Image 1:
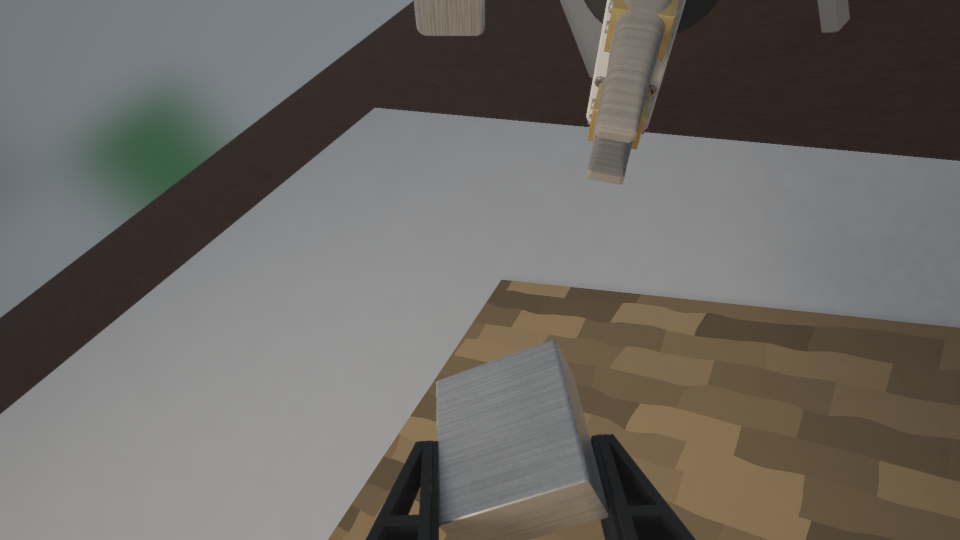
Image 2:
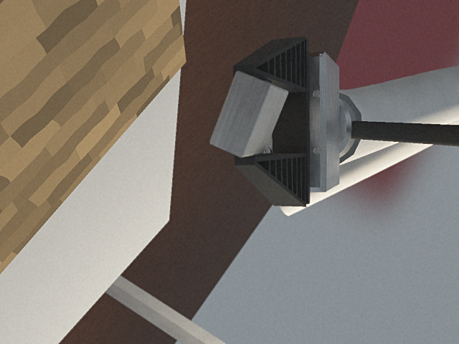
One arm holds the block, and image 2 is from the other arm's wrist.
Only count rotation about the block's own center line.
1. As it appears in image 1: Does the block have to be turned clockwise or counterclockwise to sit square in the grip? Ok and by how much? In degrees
24° clockwise
